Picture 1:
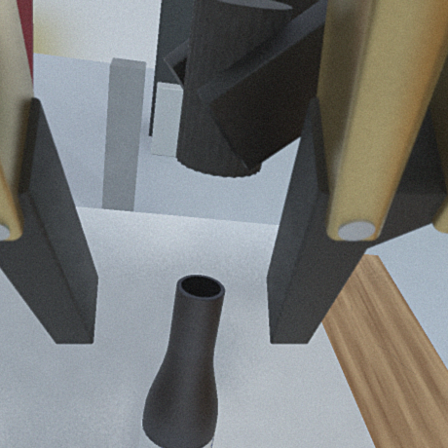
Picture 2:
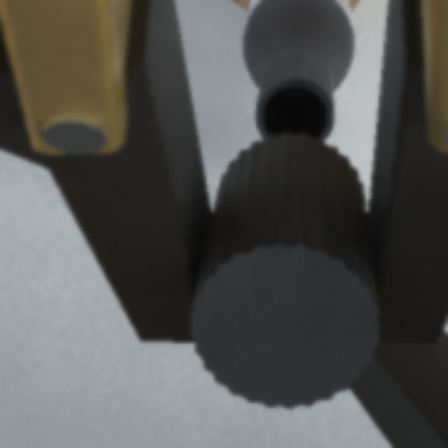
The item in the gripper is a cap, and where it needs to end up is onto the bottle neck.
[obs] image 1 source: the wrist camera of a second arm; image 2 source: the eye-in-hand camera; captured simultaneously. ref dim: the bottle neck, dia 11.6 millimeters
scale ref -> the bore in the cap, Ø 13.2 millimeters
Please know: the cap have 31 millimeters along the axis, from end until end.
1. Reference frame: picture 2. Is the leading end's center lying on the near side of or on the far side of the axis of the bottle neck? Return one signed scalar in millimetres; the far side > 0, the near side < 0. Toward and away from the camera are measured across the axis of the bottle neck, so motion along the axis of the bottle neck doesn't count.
+0.6
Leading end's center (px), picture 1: (218, 161)
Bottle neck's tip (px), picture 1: (201, 286)
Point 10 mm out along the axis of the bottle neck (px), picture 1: (207, 249)
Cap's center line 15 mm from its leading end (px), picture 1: (230, 87)
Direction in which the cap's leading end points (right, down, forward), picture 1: [-0.13, 0.85, 0.52]
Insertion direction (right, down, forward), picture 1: [-0.13, 0.84, 0.52]
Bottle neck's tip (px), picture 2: (295, 117)
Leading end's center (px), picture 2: (291, 203)
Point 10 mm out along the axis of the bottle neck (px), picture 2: (293, 140)
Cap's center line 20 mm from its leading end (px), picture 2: (287, 279)
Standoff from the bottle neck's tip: 30.7 mm
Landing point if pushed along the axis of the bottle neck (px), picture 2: (294, 121)
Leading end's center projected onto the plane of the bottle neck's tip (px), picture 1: (198, 286)
